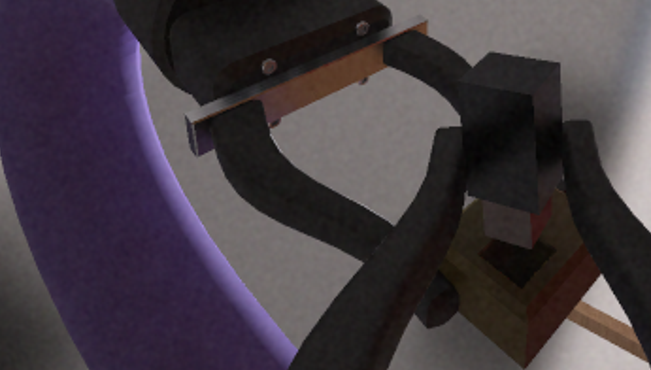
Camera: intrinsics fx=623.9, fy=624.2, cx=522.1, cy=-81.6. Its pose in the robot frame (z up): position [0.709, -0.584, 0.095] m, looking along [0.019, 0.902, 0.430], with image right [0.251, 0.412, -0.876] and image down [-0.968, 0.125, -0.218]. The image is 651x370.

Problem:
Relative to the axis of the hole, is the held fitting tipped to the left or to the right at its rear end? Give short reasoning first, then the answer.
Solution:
Tip at (519, 226)
30 mm back along its center line: (512, 112)
If it were straight, that would be at (524, 123)
The difference has a component of 13.2 px to the left
At about 4.48 px/mm, that's 13.2 / 4.48 = 2.9 mm
Its rear end leans asin(2.9 / 30) = 6° that way, so its tip points to the right
Answer: left
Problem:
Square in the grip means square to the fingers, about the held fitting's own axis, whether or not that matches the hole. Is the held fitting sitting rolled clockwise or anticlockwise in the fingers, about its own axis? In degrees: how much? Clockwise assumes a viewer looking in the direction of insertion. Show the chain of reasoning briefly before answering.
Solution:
Across its tip, its midline runs from (497, 219) to (541, 232)
Square in the fingers, that would run from (495, 227) to (543, 224)
So it's rolled about 26° clockwise
Answer: clockwise, 26 degrees
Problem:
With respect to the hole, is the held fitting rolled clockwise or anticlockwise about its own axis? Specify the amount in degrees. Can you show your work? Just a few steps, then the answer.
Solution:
Across its tip, its midline runs from (497, 219) to (541, 232)
Matched to the hole, that would run from (501, 216) to (538, 236)
So it's rolled about 15° anticlockwise
Answer: anticlockwise, 15 degrees
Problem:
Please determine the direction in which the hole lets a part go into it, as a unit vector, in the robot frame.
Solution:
[-0.90, 0.43, -0.01]
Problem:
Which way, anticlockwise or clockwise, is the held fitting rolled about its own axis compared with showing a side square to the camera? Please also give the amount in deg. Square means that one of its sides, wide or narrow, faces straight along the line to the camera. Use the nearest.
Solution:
clockwise, 28 degrees
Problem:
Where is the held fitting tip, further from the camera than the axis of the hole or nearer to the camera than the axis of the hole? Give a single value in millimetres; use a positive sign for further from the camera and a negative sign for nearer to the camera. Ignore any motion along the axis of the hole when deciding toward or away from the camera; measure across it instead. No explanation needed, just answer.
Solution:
4.6
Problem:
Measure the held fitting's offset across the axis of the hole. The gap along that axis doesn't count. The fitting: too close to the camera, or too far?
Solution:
Too far
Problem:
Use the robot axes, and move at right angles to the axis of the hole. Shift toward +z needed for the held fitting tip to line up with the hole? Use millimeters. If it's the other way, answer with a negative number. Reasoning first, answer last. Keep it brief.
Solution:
Move to the right ≈ -0.1 mm, along [0.20, 0.40, -0.89]
Move further from the camera ≈ -4.6 mm, along [0.38, 0.81, 0.45]
z: -0.1 × -0.89 + -4.6 × 0.45 = -2.0 mm
Answer: -2.0
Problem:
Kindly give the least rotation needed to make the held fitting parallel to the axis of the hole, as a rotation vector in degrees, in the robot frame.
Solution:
[4, 8, -4]
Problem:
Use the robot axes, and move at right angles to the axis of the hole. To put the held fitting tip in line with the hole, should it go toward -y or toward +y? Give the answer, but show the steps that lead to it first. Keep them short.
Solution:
Move to the right ≈ -0.1 mm, along [0.20, 0.40, -0.89]
Move further from the camera ≈ -4.6 mm, along [0.38, 0.81, 0.45]
y: -0.1 × 0.4 + -4.6 × 0.81 = -3.8 mm
Answer: -y
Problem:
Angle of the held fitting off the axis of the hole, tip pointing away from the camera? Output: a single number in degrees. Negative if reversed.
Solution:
-8
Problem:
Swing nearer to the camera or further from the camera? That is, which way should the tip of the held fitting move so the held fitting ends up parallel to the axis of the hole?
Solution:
further
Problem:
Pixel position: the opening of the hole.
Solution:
(517, 252)
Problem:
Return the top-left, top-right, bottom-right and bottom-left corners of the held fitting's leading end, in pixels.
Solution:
(508, 204), (550, 216), (531, 249), (486, 236)
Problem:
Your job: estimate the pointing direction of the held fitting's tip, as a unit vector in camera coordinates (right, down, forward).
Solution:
[0.05, 0.97, 0.24]
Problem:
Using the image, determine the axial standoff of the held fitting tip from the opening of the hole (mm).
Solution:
3.1 mm
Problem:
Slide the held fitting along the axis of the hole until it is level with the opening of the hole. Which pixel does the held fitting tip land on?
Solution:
(518, 235)
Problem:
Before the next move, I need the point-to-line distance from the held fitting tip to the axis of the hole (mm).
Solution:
4.6 mm
